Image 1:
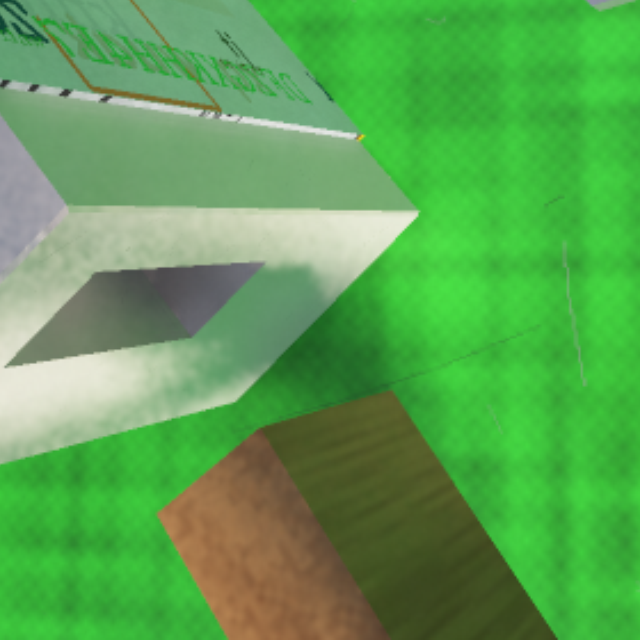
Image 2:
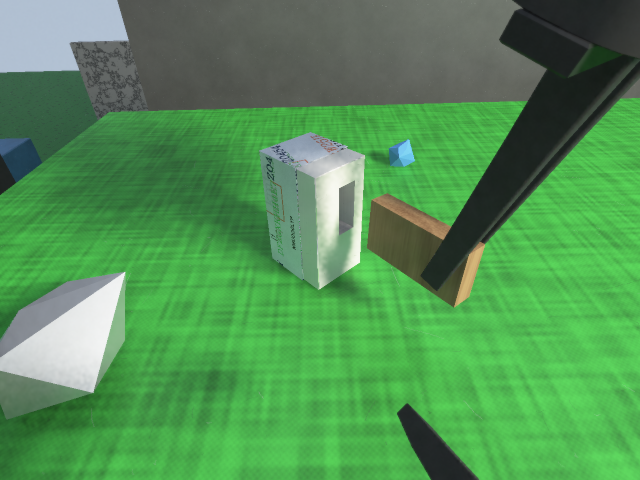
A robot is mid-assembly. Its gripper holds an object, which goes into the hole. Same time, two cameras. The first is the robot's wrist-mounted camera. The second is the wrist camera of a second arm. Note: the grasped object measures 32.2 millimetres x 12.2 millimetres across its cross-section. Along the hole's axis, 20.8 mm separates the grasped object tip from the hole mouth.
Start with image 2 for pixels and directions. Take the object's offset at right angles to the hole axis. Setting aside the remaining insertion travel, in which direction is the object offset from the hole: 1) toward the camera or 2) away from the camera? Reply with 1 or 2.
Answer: 2

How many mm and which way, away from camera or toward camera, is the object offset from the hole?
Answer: 3 mm away from the camera.

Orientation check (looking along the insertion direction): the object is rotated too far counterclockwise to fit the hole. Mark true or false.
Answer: False

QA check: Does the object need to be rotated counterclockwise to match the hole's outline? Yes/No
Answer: Yes

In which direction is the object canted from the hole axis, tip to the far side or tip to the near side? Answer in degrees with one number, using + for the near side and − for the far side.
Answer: -4

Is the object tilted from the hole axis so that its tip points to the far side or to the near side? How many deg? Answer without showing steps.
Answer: Far side, 4°

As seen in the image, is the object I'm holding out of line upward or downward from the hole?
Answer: upward

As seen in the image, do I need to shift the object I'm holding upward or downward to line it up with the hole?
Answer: downward

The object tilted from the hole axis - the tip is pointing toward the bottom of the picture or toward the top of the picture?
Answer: Up

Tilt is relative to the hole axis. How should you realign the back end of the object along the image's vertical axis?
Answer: Tilt it up
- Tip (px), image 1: [288, 444]
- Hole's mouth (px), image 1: [149, 308]
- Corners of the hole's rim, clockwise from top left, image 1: [96, 271], [267, 261], [192, 337], [2, 368]
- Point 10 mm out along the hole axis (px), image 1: [203, 382]
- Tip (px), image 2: [376, 221]
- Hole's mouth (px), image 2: [346, 208]
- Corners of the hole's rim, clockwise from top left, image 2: [339, 188], [354, 180], [353, 227], [338, 235]
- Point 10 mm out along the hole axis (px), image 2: [359, 215]
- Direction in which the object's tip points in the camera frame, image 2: [-0.61, -0.46, 0.64]
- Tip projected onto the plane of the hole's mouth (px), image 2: [350, 207]
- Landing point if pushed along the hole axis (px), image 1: [171, 289]

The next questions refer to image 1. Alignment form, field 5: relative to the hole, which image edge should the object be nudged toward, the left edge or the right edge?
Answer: Left edge

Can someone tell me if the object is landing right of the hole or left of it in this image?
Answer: It's landing right of it.
